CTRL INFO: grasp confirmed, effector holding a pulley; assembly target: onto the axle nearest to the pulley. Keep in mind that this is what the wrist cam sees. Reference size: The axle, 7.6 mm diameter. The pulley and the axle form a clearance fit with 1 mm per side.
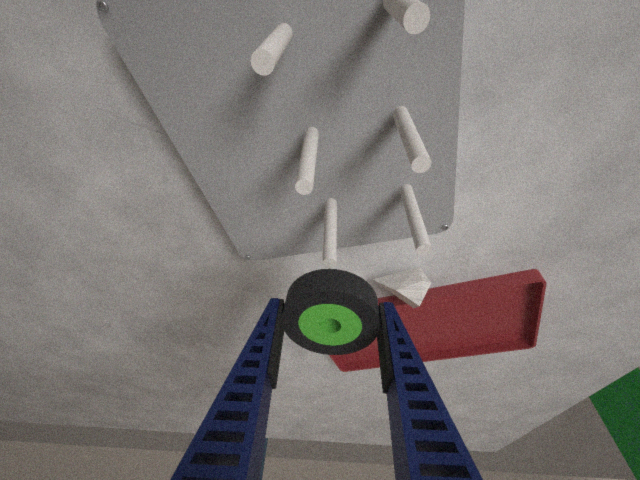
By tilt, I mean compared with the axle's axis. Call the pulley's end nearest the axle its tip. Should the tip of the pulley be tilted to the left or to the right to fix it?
The tip should be tilted to the left.
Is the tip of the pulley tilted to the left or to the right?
The tip is tilted to the right.
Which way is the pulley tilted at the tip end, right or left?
Right
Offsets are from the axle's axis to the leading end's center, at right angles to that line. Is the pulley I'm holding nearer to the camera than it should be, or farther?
It's nearer than it should be.
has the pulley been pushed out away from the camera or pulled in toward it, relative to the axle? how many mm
pulled in toward the camera, 1.6 mm
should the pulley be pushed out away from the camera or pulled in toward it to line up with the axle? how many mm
pushed out away from the camera, 1.6 mm
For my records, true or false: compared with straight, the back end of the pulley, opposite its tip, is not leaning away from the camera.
True
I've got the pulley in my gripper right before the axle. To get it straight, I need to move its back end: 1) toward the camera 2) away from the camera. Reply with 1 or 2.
2
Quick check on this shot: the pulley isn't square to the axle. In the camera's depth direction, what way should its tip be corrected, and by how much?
Toward the camera, 7°
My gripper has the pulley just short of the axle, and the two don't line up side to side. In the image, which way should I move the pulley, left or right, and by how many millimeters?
Left, 1.6 mm
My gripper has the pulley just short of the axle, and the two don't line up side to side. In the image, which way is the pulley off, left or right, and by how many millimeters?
Right, 1.6 mm
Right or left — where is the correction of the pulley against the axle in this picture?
Left
